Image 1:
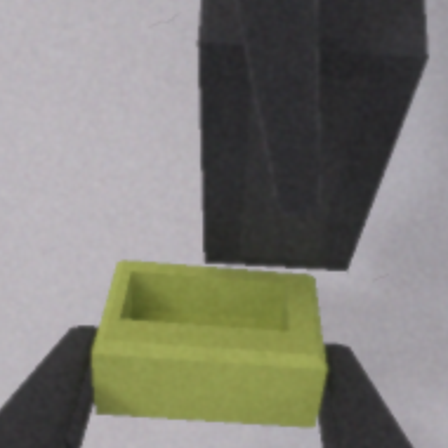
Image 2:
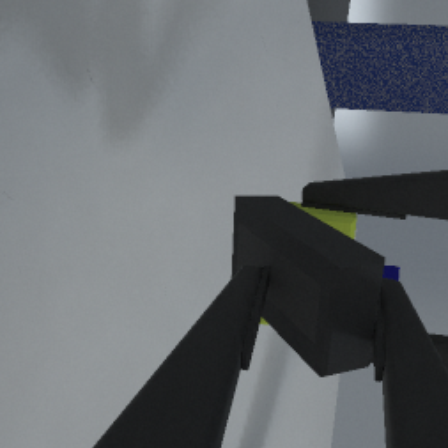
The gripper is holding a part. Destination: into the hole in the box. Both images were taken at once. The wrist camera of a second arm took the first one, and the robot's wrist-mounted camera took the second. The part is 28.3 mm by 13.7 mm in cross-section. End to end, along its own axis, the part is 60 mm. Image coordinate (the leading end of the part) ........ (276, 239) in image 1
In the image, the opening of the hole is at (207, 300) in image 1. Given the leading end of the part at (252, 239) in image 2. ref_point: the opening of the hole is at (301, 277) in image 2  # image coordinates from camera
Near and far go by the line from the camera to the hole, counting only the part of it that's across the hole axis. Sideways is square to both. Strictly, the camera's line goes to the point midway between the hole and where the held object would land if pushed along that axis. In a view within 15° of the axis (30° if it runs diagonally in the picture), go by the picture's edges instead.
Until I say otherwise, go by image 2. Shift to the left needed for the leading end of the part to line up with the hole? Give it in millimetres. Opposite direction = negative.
-18.7
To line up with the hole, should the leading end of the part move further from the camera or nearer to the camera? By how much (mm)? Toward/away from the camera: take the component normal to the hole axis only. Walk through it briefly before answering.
Image 2: tip at (252, 239), hole at (301, 277)
Image 1: tip at (276, 239), hole at (207, 300)
Let g be the gap along the axis, d the offset away from image 2's camera, and s the offset to the right in image 2
s ≈ -18.7 mm
In image 2 it looks -8.7 mm out along the axis: 0.34 g + 0.93 d + 0.15 s = -8.7
In image 1 it looks 13.1 mm out along the axis: 0.82 g + 0.15 d - 0.55 s = 13.1
Solving: g = 4.9 mm, d = -8.1 mm
=> Further, 8.1 mm
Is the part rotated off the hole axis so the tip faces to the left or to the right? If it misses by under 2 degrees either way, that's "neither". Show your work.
Tip at (252, 239)
50 mm back along its center line: (333, 303)
If it were straight, that would be at (219, 298)
The difference has a component of 109.3 px to the right
At about 4.34 px/mm, that's 109.3 / 4.34 = 25.2 mm
Its tail end leans asin(25.2 / 50) = 30° that way, so its tip points to the left
=> Left
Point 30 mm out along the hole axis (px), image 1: (216, 147)
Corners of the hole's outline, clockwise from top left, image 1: (131, 271), (286, 283), (289, 331), (119, 319)
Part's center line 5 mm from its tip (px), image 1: (278, 226)
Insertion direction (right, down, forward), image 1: [-0.10, 0.78, 0.62]
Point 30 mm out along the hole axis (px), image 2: (294, 313)
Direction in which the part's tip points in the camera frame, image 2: [-0.53, -0.36, 0.77]
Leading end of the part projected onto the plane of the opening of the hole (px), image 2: (255, 235)
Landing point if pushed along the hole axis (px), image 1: (273, 260)
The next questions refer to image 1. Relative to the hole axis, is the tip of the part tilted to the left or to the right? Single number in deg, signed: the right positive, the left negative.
0
